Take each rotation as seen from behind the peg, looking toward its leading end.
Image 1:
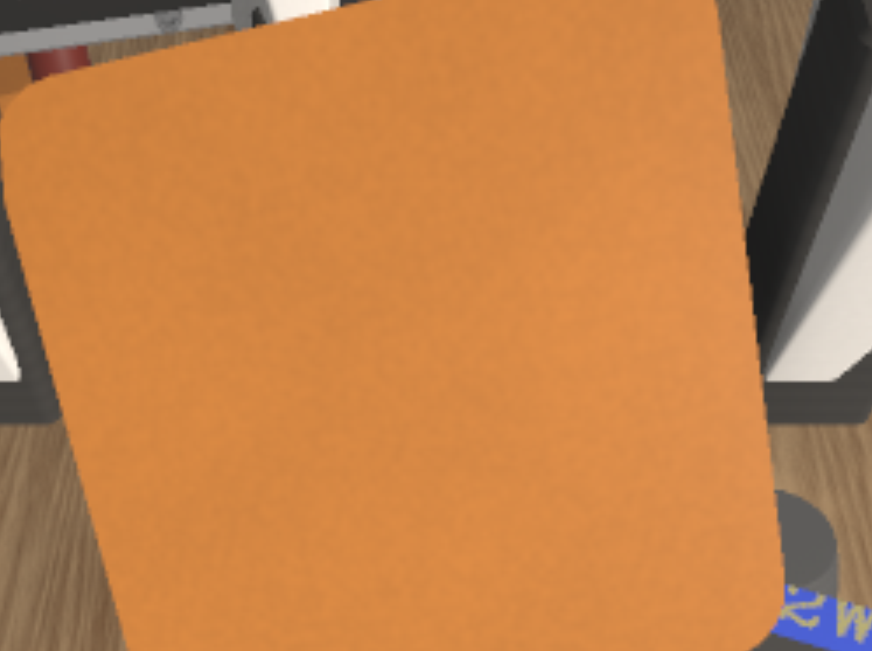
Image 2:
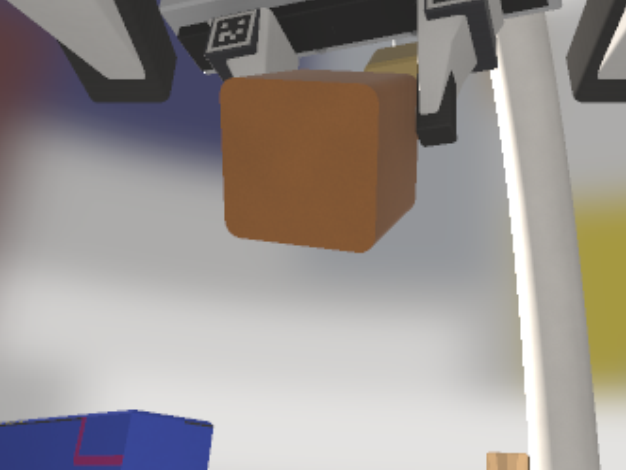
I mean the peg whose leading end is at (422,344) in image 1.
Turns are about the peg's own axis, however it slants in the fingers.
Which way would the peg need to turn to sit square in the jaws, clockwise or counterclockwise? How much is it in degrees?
12° clockwise
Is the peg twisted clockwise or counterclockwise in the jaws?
counterclockwise
